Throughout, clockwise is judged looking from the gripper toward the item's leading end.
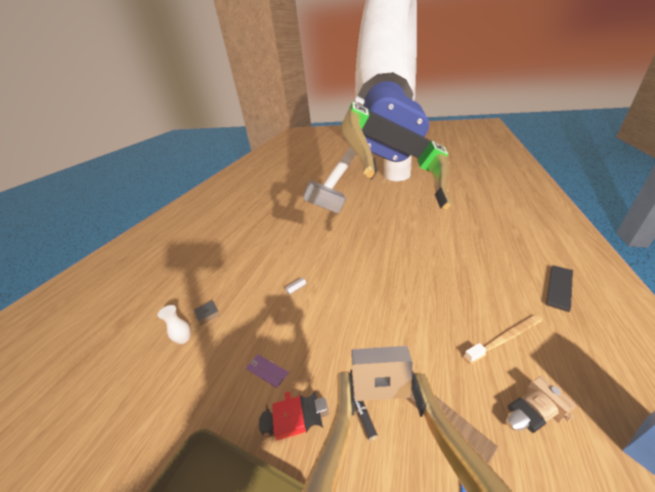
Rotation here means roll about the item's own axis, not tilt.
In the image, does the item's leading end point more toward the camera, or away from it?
away

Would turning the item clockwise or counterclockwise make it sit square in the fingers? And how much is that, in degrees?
6° clockwise
